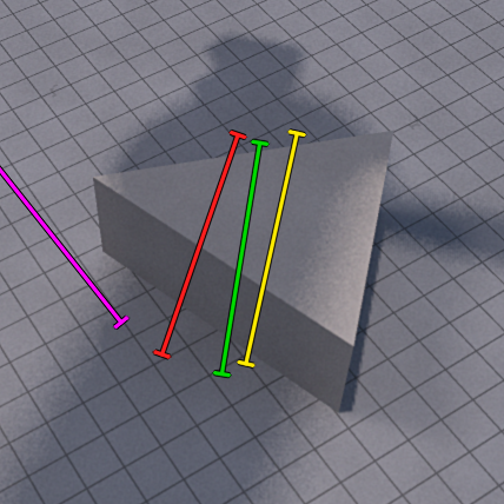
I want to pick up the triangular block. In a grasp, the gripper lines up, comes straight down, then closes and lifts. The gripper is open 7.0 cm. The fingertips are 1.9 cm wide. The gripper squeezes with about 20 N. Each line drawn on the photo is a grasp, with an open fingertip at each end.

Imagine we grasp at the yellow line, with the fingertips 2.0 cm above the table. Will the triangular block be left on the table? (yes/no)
no
